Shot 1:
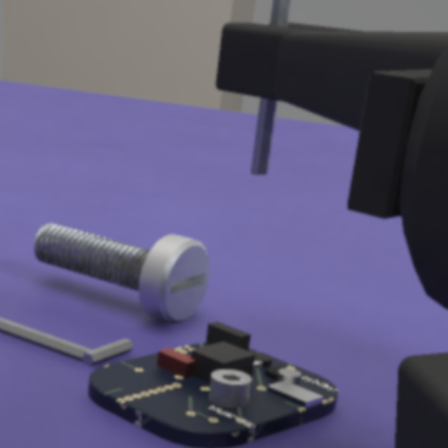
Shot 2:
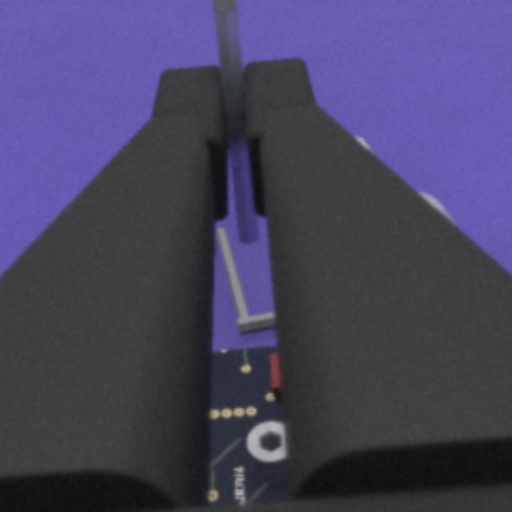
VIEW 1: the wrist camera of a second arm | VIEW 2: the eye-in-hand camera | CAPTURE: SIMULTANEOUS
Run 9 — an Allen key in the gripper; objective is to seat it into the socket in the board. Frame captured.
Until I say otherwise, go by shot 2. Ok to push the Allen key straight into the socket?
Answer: Yes. It's lined up and straight, so guide it straight in.
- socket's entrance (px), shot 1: (231, 377)
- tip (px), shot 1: (258, 174)
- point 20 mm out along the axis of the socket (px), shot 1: (243, 287)
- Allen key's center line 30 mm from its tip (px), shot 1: (280, 13)
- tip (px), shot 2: (249, 239)
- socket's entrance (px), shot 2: (270, 440)
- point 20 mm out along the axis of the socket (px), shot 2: (261, 354)
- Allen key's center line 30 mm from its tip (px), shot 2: (230, 61)
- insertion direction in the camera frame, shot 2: [0.09, 0.92, 0.38]
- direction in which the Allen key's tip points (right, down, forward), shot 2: [0.09, 0.92, 0.38]
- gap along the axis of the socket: 43.3 mm
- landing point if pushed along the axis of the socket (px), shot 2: (269, 441)
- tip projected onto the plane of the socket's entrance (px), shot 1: (231, 377)

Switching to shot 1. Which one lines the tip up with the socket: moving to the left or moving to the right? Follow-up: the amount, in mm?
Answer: right, 0.1 mm

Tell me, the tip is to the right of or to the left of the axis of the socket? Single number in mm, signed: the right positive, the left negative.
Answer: -0.1
